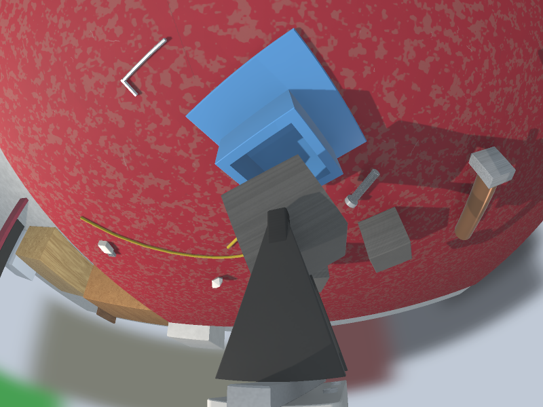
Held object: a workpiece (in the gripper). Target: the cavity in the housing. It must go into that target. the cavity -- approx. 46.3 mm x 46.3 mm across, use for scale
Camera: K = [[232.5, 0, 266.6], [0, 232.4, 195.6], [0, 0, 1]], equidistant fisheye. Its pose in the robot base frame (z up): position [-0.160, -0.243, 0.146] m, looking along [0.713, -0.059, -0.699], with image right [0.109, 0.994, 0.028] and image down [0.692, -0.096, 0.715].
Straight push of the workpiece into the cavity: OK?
Not yet. Swing the workpiece's tail end 20.2° left and 7.3° toward the camera, pivoting on its leading end. Twist it 19.7° counterclockwise, as seen from its tail end. Shift the workpiece 8.4 mm right and 5.5 mm toward the camera. Then guide it straight in.

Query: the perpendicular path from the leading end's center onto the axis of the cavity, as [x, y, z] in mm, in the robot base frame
[-5.3, 8.5, 0.0]

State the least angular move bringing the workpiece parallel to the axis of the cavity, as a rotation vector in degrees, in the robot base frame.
[20, -7, 0]

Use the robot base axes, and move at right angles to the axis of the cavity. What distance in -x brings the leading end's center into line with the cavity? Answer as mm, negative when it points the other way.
5.3

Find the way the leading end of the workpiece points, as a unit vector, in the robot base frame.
[-0.13, -0.34, -0.93]
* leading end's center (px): [270, 196]
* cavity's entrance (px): [282, 168]
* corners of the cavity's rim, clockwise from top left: [229, 165], [291, 122], [330, 173], [274, 204]
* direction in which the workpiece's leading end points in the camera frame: [-0.38, -0.72, 0.58]
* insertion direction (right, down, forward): [-0.03, -0.72, 0.70]
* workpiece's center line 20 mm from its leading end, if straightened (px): [271, 222]
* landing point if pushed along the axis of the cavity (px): [269, 176]
